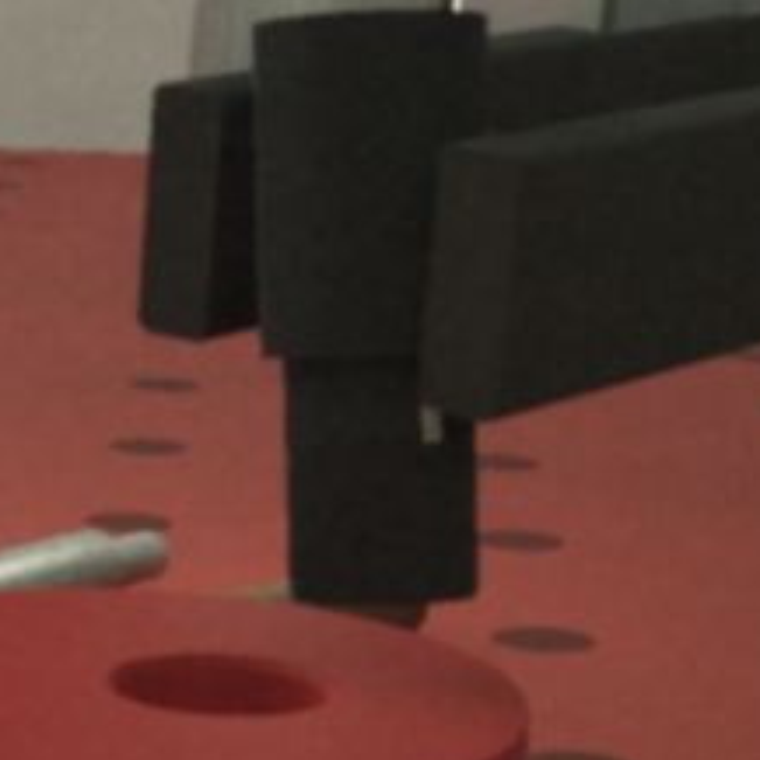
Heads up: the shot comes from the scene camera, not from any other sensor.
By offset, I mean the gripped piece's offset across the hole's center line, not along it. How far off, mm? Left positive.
-12 mm
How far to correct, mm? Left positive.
12 mm
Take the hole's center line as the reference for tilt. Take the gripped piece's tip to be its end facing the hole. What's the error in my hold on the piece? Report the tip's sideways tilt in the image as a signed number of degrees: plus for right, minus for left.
4°
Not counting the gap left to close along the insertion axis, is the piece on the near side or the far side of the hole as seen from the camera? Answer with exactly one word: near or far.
far
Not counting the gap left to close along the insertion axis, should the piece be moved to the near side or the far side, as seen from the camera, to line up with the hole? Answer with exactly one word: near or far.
near
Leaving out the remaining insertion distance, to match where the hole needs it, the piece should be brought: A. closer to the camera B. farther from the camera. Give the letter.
A
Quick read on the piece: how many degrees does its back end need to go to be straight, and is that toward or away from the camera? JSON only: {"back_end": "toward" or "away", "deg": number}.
{"back_end": "toward", "deg": 9}
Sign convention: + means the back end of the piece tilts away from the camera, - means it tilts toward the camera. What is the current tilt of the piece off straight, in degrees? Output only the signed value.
+9
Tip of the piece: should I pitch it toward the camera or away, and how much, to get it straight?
Away, 9°
